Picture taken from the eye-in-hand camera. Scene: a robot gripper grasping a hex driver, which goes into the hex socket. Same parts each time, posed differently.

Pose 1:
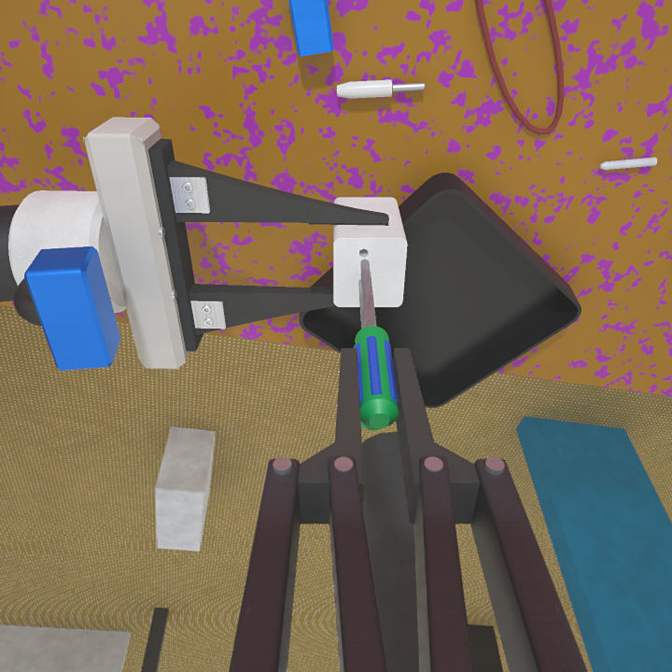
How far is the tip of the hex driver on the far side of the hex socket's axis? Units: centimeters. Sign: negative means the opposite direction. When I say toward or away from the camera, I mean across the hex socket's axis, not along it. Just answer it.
0.00

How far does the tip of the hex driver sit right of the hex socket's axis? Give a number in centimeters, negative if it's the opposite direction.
0.00

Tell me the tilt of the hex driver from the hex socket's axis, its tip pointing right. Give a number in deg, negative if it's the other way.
0

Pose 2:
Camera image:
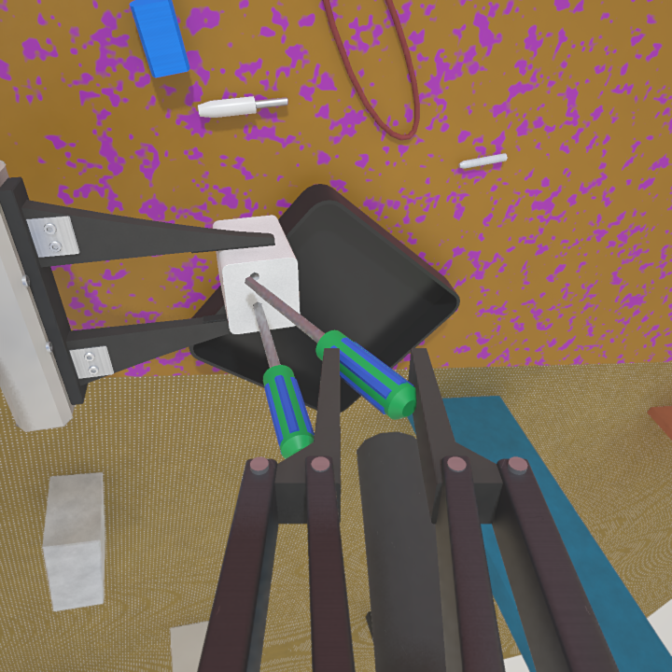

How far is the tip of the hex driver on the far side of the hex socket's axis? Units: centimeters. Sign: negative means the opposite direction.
-0.48

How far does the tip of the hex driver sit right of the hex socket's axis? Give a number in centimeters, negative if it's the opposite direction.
-0.31

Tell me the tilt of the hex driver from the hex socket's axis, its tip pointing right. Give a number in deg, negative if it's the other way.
-21

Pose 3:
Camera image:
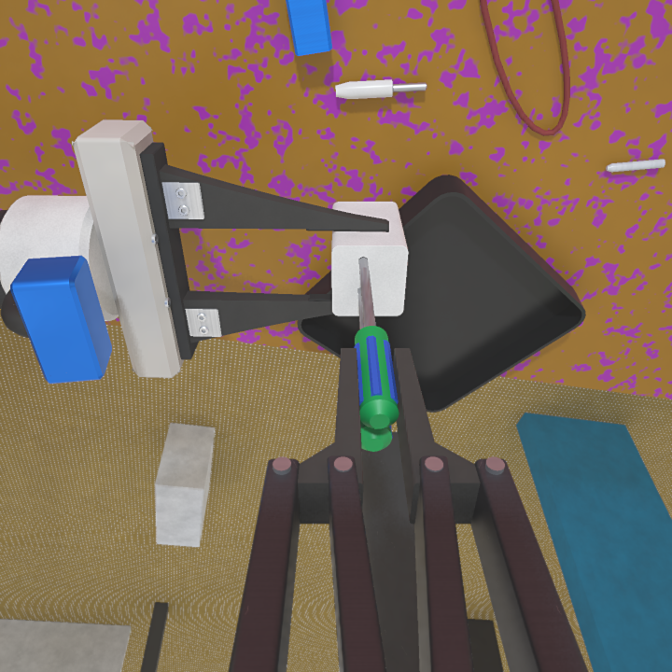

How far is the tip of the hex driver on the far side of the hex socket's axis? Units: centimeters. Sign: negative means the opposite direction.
0.00

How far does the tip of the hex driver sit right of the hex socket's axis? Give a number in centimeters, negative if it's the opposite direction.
0.00

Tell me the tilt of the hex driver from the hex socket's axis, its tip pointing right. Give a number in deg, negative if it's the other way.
0

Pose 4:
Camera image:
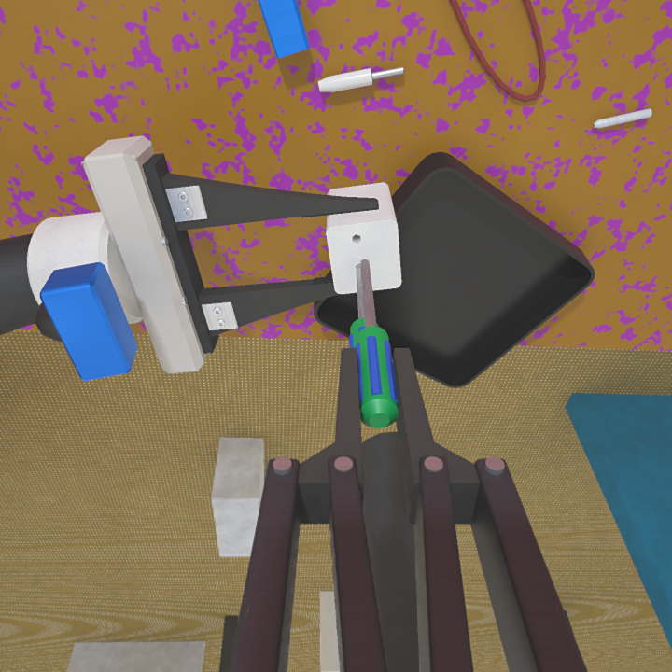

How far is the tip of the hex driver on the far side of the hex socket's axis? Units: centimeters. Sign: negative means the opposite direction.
0.25

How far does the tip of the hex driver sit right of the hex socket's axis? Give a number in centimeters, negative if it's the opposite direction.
0.28

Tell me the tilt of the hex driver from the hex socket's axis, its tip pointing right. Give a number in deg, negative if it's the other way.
0

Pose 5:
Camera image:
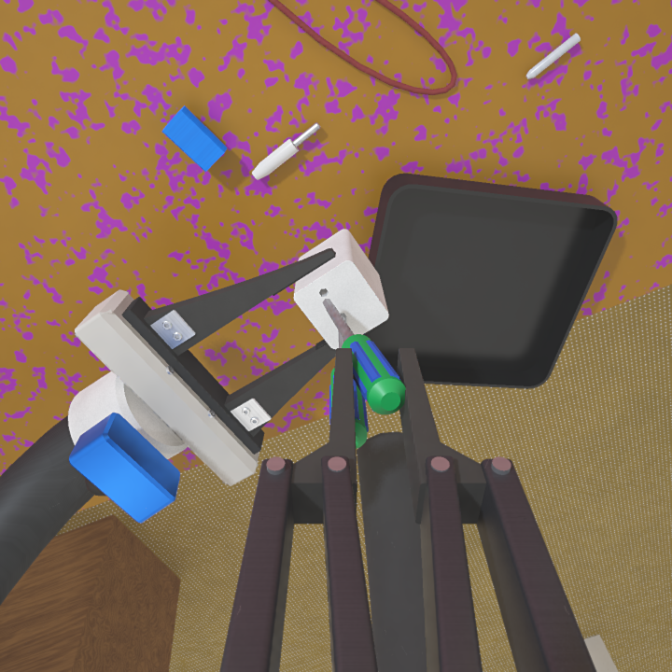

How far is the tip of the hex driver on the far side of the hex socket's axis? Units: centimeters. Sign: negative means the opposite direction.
0.07

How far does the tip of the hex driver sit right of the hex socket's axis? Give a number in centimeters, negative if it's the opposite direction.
0.14

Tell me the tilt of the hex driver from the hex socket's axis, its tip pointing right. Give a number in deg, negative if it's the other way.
-10

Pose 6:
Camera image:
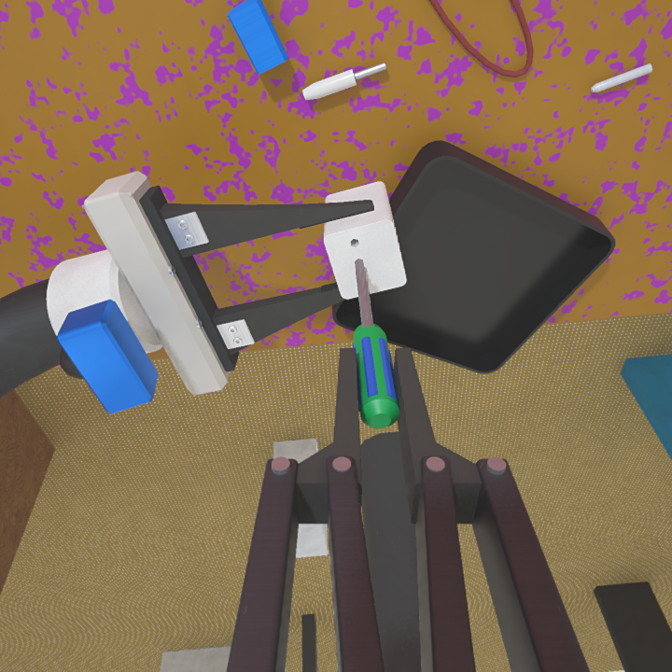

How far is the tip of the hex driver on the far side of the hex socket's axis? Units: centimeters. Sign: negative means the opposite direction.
0.02

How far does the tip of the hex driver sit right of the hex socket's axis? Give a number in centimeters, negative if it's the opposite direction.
0.14

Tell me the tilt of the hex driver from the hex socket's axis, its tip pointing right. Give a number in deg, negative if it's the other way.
-2

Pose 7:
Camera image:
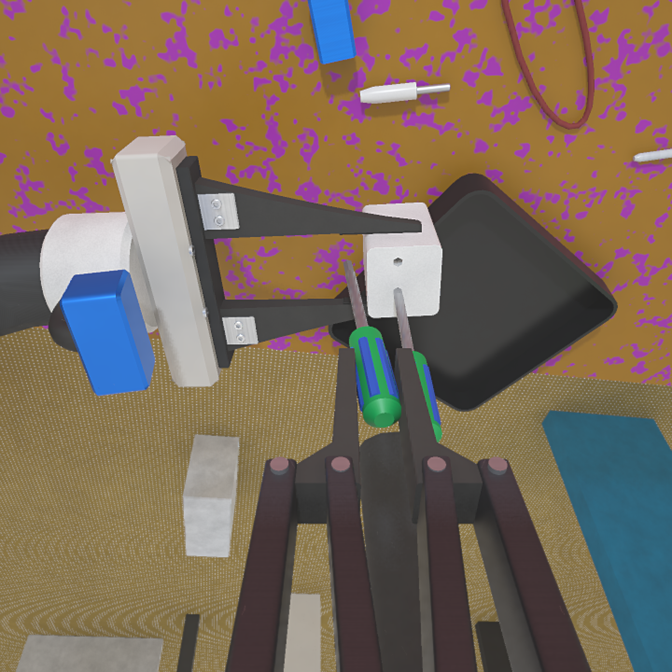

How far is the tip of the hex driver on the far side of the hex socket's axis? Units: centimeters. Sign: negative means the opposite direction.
-0.35

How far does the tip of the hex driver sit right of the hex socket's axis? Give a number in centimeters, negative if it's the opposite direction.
-2.25

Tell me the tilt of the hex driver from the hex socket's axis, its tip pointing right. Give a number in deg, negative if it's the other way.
-5

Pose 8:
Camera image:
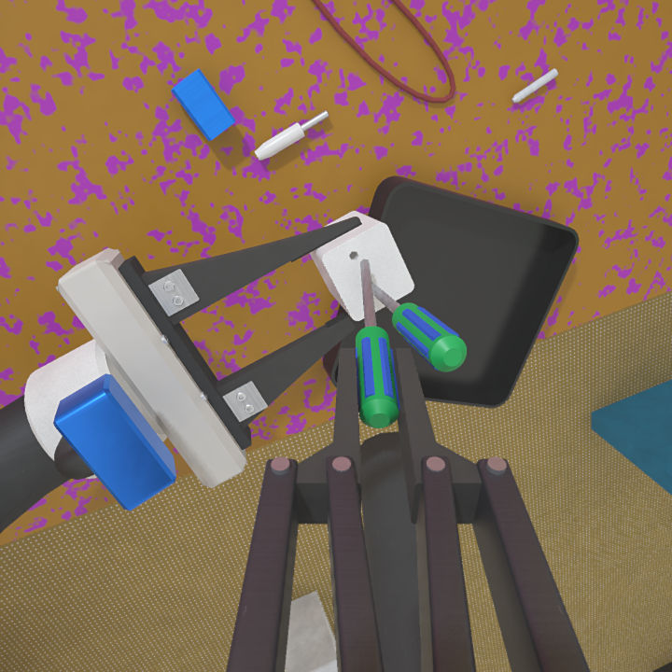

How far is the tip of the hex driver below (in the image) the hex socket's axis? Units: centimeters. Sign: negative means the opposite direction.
0.21

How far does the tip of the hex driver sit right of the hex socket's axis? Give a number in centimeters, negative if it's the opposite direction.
0.34

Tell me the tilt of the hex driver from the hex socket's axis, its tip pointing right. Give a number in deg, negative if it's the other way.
12
